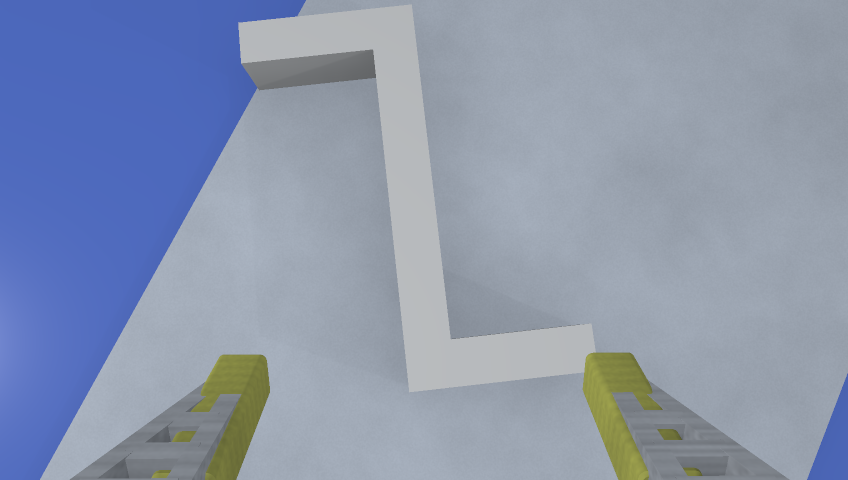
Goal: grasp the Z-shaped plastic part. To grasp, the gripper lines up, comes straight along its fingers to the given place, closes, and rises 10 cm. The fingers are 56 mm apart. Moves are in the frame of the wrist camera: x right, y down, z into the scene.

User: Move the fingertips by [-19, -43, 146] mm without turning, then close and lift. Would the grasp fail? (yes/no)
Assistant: no

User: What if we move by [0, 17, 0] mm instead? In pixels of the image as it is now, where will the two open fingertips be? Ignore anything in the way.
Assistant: [269, 467] and [583, 465]

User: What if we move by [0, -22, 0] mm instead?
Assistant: [269, 251] and [583, 249]
